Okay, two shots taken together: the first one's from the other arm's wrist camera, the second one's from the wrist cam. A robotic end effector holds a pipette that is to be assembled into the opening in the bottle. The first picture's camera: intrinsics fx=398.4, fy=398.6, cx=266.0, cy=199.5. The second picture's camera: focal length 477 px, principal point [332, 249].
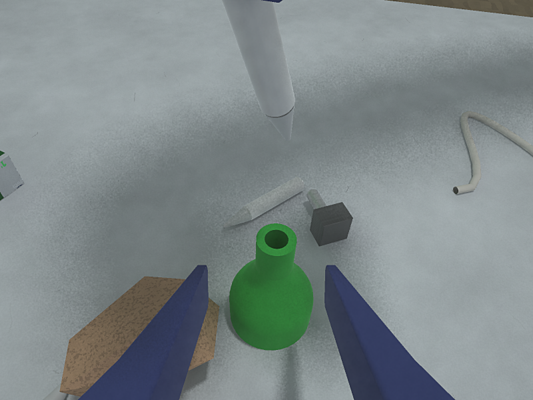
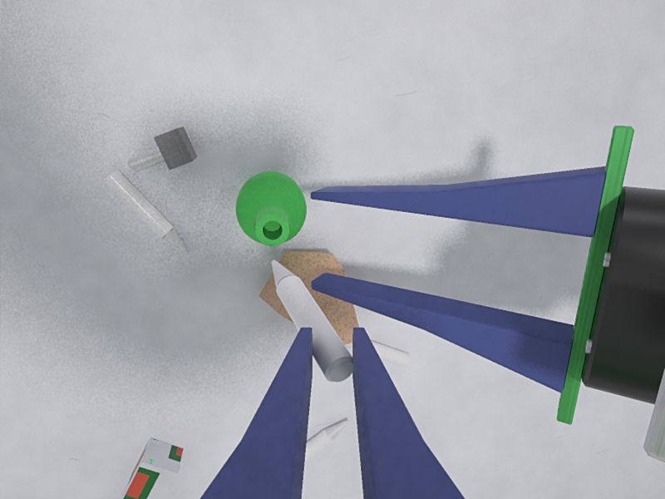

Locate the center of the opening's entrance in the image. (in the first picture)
[276, 239]
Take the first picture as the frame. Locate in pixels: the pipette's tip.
[287, 138]
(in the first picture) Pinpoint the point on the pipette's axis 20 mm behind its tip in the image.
[275, 97]
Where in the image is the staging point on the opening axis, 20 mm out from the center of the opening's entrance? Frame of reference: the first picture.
[279, 206]
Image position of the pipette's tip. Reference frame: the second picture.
[273, 261]
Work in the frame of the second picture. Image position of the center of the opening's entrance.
[272, 230]
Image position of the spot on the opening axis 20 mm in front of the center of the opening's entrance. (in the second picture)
[273, 241]
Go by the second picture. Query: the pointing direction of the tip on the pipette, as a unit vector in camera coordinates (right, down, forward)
[-0.41, -0.49, 0.76]
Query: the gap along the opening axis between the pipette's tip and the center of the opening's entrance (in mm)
51.5
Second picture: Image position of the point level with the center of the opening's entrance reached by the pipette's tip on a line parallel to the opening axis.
[272, 228]
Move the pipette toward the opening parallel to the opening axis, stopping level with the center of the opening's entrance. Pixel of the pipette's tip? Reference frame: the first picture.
[278, 238]
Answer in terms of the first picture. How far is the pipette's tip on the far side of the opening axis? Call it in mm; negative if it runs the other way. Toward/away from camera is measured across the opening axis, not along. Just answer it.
0.3
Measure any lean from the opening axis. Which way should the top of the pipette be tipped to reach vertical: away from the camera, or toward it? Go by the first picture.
away
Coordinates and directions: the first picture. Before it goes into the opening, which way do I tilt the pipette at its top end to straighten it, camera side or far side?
Far side
